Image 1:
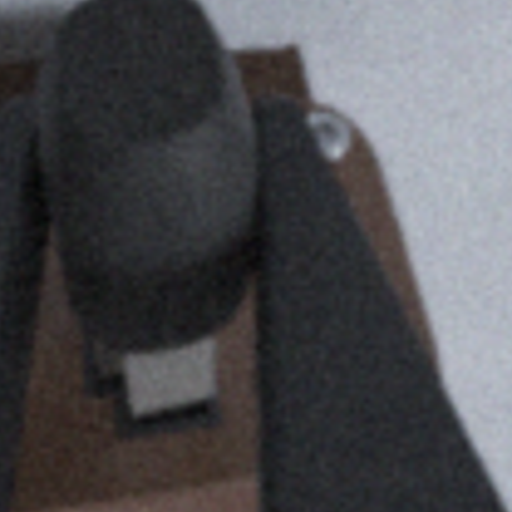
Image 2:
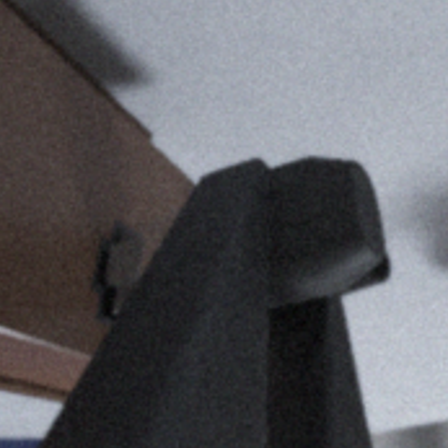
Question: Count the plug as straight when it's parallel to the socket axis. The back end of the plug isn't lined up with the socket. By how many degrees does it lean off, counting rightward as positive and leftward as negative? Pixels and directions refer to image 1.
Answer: -8.7°
